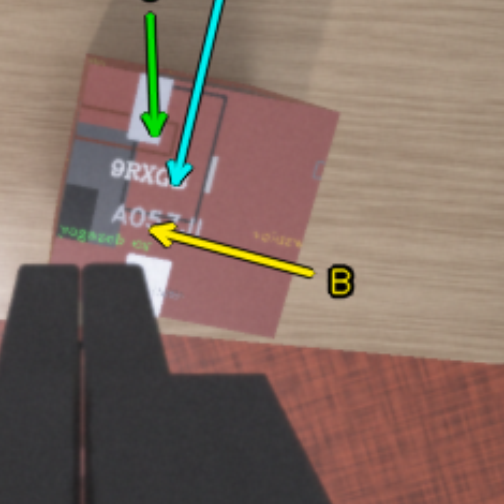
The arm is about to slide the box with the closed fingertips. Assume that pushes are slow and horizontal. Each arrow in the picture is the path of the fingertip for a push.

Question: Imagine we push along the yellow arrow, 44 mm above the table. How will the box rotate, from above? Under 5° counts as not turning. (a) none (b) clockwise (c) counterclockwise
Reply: b
